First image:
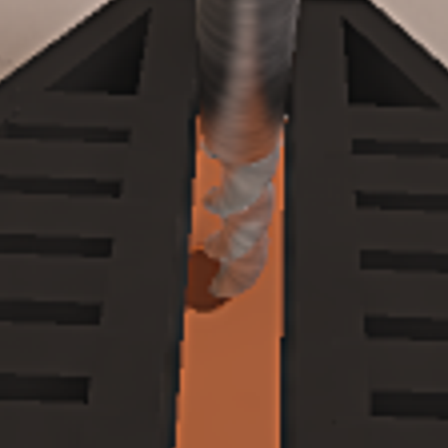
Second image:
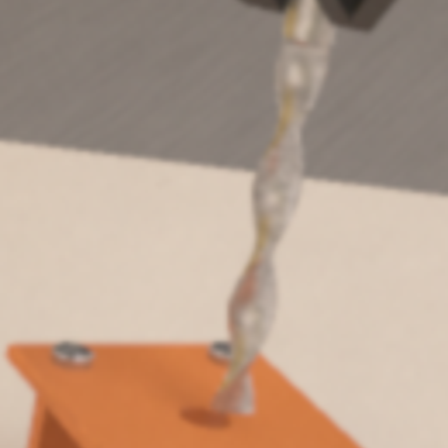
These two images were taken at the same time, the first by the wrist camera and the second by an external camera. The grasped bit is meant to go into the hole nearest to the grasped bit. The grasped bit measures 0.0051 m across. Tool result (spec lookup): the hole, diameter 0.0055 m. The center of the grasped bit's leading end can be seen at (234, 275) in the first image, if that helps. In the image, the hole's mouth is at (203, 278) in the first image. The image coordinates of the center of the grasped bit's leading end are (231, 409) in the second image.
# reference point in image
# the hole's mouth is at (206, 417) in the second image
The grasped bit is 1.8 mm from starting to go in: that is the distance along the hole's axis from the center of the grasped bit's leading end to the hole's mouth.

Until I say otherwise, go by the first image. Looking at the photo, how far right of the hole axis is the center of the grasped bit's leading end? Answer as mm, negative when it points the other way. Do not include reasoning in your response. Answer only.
+3

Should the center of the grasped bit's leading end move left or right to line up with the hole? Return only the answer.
left

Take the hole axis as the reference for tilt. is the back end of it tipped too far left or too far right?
left

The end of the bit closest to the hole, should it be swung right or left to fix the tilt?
It should be swung left.

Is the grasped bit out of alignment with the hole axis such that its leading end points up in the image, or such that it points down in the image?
down
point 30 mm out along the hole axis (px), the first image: (214, 217)
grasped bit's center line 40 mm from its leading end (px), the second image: (308, 33)
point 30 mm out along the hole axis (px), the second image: (260, 148)
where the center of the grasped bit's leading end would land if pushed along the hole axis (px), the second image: (228, 424)
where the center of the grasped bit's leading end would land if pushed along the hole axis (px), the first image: (234, 278)
